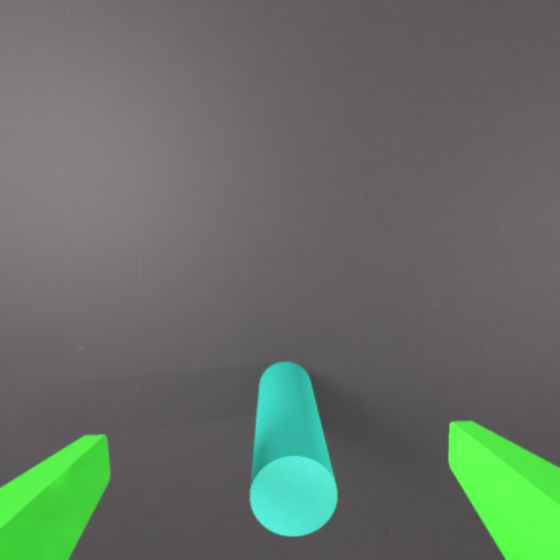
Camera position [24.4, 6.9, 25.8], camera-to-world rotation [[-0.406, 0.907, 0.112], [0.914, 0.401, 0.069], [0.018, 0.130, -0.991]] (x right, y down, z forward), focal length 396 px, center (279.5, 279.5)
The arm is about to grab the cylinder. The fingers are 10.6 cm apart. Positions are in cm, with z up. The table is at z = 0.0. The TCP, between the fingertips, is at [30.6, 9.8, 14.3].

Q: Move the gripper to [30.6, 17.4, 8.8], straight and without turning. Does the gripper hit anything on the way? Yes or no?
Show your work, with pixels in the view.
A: Path of the gripper's tip: [280, 449] to [426, 444]
Height above the table: 14.3 cm to 8.8 cm
After 6.1 cm, a finger hits the cylinder at [258, 474].
Answer: Yes
